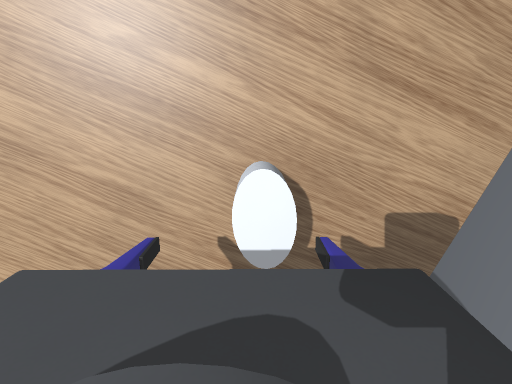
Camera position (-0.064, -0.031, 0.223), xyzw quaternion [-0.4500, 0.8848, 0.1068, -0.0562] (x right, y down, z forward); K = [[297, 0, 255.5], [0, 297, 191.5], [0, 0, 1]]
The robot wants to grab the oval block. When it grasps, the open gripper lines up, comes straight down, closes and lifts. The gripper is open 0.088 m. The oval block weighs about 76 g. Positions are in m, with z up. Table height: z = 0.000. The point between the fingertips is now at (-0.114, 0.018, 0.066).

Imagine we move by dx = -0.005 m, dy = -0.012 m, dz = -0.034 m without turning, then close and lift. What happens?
It's held firmly, and lifts cleanly.

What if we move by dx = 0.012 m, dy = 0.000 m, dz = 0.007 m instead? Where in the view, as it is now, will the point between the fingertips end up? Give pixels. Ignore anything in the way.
(223, 232)
